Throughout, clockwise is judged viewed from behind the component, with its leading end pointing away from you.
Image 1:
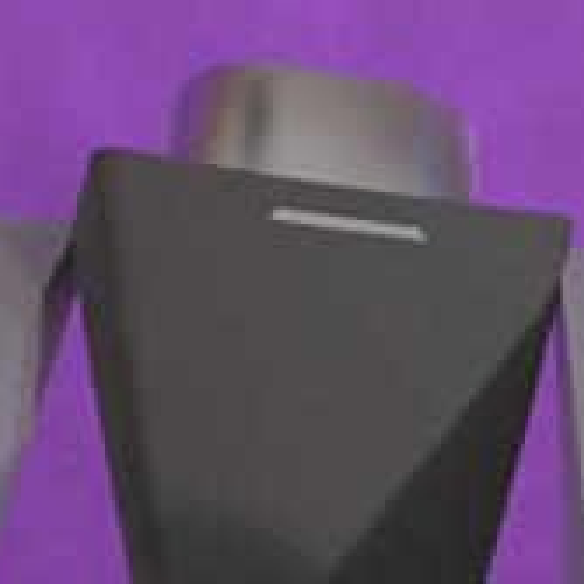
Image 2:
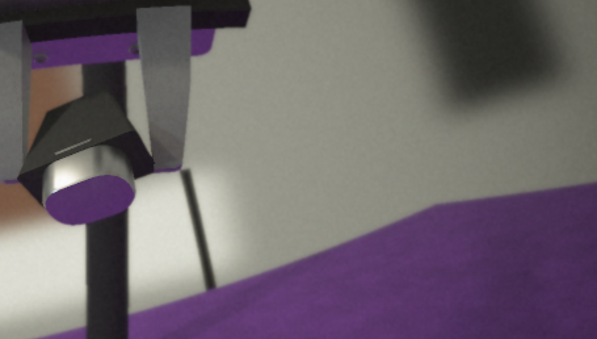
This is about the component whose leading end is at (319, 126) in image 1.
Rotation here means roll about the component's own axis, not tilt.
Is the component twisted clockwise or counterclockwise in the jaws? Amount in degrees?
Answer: 19° clockwise

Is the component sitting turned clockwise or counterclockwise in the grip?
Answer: Clockwise

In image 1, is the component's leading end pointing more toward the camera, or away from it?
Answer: Away
